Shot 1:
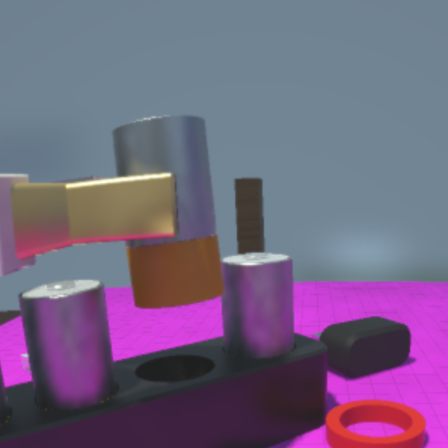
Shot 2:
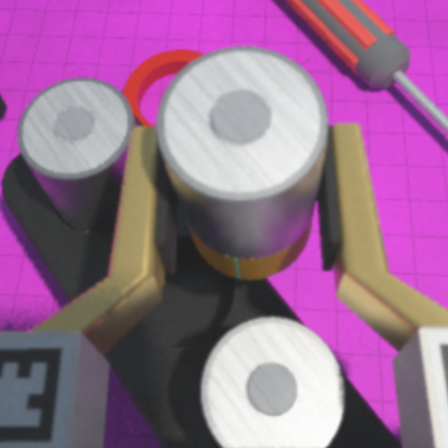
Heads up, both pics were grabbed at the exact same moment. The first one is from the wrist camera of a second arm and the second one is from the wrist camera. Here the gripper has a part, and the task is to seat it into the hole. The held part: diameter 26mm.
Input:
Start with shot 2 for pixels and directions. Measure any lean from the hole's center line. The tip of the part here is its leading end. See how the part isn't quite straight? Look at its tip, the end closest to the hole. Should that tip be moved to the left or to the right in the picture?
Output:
Left

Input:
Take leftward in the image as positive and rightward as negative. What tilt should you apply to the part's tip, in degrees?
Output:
2.1°

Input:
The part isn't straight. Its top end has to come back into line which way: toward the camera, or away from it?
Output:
away

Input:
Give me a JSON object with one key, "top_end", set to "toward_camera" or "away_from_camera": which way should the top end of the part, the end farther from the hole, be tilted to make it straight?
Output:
{"top_end": "away_from_camera"}

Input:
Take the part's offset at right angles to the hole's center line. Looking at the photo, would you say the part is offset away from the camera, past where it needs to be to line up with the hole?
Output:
Yes

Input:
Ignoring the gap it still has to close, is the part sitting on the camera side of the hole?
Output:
No

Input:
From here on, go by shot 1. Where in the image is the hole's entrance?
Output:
[174, 367]

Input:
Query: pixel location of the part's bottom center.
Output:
[179, 299]

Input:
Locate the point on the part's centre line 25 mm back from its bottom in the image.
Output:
[168, 212]

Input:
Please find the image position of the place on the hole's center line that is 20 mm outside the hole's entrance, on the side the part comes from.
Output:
[169, 309]

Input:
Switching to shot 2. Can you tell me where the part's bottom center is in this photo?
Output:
[250, 218]

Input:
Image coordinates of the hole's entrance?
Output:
[178, 289]

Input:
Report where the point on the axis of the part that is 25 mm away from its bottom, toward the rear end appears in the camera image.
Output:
[247, 177]

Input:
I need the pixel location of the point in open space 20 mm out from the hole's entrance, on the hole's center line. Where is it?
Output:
[169, 263]

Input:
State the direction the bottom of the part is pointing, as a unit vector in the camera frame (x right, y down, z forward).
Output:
[0.05, 0.46, 0.89]

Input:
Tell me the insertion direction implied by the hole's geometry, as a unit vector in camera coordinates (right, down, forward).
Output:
[0.03, 0.52, 0.85]

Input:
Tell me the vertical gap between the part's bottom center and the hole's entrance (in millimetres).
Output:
26.9

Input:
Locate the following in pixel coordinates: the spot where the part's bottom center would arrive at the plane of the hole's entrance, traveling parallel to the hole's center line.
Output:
[251, 258]

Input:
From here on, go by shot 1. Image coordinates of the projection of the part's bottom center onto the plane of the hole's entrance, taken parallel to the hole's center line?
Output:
[187, 387]
